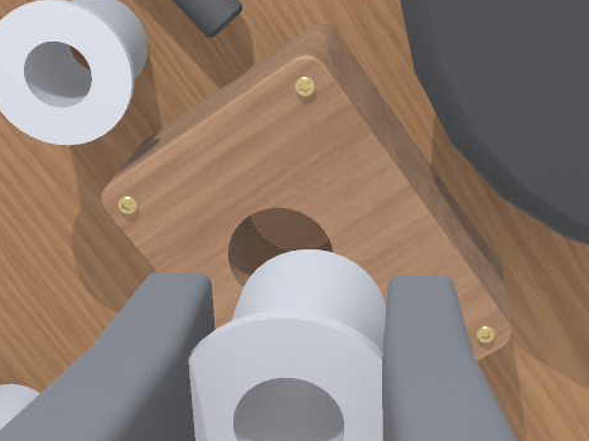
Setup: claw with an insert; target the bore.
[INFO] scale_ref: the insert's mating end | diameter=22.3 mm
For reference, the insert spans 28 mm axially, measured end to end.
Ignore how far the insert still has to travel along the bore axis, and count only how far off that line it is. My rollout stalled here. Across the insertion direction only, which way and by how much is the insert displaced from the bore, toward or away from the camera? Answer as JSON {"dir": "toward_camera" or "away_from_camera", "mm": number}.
{"dir": "toward_camera", "mm": 22.1}

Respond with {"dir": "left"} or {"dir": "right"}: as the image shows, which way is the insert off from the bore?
{"dir": "right"}

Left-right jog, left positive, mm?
8.1 mm

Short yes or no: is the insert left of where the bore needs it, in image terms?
No
